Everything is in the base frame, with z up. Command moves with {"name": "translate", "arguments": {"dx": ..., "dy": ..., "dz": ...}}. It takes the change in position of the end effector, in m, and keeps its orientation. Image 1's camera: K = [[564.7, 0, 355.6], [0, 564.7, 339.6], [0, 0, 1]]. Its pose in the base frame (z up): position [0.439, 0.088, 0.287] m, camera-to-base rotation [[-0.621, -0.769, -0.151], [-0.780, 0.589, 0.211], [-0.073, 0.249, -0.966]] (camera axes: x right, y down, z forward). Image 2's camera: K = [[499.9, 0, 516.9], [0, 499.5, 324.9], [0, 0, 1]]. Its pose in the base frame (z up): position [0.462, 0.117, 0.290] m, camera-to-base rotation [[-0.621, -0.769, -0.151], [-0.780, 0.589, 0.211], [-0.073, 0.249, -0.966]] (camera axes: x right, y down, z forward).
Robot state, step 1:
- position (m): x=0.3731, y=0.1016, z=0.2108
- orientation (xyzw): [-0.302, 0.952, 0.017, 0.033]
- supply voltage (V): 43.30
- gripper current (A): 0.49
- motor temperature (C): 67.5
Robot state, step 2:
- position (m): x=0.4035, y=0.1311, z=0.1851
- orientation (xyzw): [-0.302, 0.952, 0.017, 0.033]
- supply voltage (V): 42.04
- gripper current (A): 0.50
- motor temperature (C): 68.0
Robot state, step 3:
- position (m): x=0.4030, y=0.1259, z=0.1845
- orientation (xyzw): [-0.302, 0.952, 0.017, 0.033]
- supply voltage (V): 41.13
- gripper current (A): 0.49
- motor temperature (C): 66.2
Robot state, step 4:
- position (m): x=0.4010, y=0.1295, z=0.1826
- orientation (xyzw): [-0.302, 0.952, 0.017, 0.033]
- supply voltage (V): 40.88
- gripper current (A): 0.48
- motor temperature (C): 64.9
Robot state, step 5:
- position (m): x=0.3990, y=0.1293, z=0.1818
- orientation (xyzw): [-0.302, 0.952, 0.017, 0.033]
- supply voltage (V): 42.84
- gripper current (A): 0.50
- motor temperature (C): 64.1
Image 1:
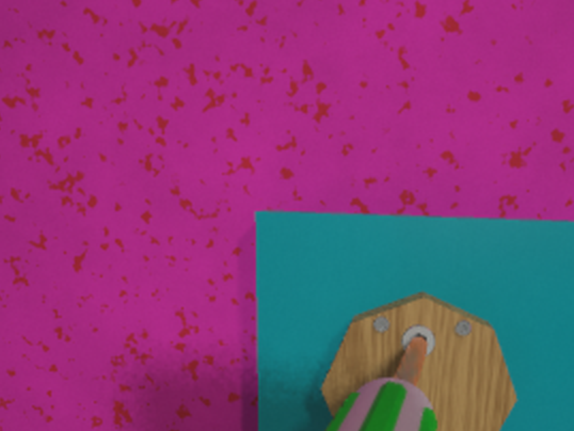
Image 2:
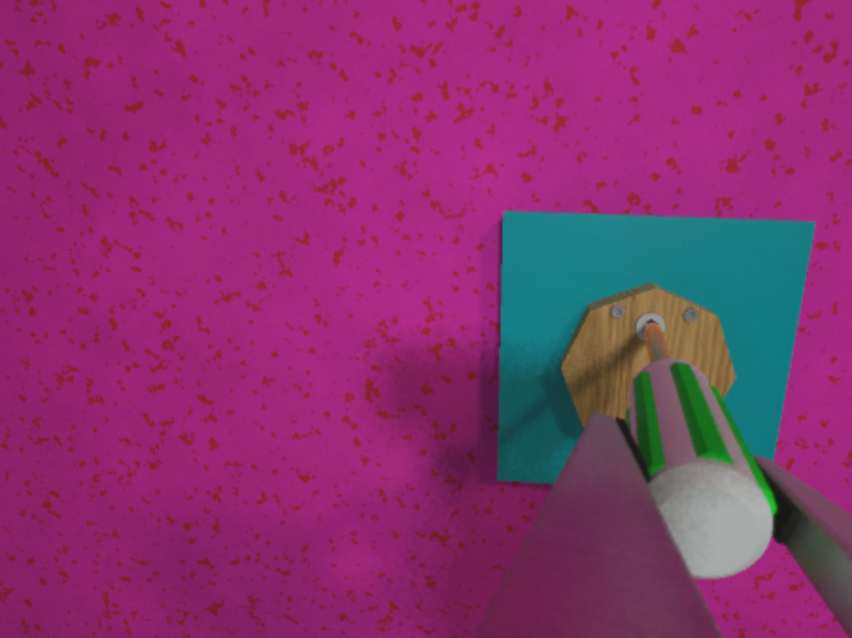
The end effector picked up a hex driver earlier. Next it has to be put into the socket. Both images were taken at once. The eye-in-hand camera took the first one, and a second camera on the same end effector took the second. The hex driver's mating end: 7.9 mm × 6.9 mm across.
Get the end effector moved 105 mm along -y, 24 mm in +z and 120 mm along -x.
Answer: {"name": "translate", "arguments": {"dx": -0.1200, "dy": -0.1050, "dz": 0.0240}}
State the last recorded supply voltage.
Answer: 42.84 V
